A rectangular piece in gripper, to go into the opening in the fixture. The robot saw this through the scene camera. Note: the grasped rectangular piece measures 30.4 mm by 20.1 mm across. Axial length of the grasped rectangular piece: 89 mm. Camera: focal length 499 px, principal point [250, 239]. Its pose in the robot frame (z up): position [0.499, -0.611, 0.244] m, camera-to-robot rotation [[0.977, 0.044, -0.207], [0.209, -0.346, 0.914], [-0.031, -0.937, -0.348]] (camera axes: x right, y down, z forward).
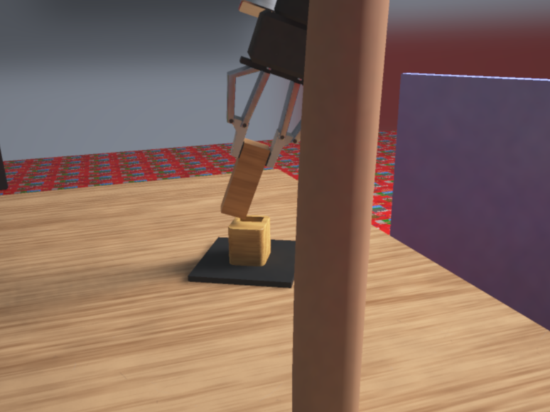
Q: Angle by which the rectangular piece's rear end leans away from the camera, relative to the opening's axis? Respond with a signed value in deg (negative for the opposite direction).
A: -6.2
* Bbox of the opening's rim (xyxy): [236, 216, 264, 222]
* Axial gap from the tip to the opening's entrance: 11.8 mm

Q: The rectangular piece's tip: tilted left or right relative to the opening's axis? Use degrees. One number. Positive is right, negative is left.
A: -20.2
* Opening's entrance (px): [250, 219]

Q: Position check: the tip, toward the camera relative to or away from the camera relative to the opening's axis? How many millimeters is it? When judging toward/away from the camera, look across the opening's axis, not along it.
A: Can't tell exactly from this view: somewhere between 24.0 mm toward and 7.0 mm toward. A closer look or another angle would help.
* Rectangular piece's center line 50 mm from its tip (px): [245, 175]

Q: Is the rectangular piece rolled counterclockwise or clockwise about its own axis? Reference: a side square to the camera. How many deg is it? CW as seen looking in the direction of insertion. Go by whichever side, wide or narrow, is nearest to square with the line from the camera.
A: Counterclockwise, 10.0°
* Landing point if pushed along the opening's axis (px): [233, 222]

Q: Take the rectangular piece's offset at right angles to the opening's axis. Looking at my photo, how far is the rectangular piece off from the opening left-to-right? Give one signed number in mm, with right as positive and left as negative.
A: -21.3 mm

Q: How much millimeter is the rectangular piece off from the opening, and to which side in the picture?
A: 21.3 mm to the left

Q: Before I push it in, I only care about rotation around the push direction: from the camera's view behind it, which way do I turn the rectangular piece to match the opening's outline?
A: Clockwise

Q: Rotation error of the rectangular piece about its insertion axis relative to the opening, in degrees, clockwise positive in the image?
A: -17.3

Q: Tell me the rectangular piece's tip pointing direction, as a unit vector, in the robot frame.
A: [-0.36, 0.02, -0.93]
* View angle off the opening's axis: 72.0°

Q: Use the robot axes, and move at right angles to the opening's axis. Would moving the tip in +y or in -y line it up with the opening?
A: +y
